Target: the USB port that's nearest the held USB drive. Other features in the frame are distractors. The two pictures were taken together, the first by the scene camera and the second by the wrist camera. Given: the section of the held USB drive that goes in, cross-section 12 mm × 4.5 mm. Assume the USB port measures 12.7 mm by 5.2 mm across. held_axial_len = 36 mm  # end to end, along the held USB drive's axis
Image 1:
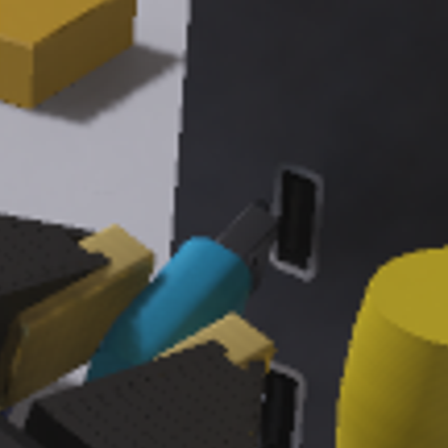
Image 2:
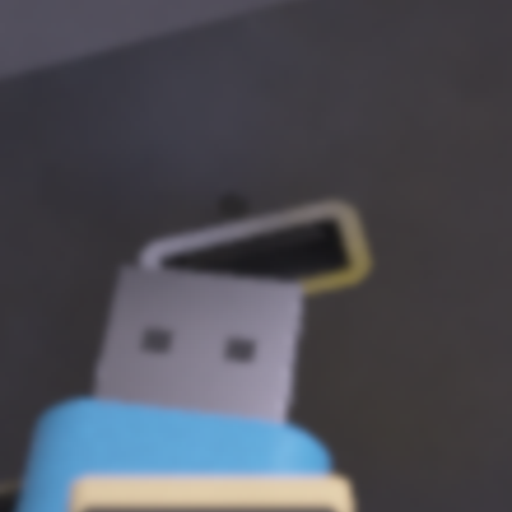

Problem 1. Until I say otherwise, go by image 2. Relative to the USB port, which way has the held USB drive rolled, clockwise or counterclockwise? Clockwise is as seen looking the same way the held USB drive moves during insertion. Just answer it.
clockwise

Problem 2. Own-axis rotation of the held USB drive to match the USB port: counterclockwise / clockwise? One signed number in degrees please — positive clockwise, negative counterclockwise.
-17

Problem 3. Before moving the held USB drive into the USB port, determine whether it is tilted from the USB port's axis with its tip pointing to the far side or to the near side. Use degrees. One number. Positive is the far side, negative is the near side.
-10

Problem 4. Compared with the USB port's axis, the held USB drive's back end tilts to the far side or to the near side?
far side

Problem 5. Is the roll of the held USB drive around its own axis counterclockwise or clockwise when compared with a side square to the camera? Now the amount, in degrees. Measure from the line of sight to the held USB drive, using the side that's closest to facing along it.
counterclockwise, 7°

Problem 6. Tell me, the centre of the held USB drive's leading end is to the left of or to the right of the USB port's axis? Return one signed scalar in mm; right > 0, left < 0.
-3.0

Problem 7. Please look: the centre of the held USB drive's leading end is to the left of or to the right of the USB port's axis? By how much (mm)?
left, 3.0 mm

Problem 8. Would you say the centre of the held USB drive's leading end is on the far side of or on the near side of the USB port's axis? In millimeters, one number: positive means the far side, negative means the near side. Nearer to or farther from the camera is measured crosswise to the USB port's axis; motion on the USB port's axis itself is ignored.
-1.8

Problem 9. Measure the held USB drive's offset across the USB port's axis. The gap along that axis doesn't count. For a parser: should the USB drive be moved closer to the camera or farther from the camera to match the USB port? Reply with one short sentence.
It should be moved farther from the camera.

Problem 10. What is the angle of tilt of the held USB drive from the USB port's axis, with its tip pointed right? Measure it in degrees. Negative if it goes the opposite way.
9

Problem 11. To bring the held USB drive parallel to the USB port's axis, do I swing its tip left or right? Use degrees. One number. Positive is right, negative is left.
-9

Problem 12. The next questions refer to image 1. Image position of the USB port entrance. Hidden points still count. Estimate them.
x=296, y=220

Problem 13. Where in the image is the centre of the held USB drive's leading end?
x=256, y=243

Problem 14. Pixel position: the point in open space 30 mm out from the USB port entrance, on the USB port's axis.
x=153, y=299

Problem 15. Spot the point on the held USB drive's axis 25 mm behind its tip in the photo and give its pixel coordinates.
x=158, y=352

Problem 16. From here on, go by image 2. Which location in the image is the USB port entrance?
x=255, y=262

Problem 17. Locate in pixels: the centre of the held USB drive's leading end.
x=211, y=293

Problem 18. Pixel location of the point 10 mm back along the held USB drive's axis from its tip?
x=189, y=422

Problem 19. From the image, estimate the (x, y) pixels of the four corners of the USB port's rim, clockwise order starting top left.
x=155, y=255, x=338, y=213, x=354, y=269, x=178, y=309

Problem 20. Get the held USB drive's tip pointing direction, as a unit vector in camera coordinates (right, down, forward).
[0.14, -0.88, 0.46]

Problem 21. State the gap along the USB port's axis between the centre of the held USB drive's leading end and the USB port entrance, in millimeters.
4.8 mm

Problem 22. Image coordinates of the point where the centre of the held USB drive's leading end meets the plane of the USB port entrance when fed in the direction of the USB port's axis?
x=210, y=244

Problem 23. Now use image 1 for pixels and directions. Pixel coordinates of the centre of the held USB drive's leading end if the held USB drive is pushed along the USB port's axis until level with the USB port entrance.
x=278, y=231
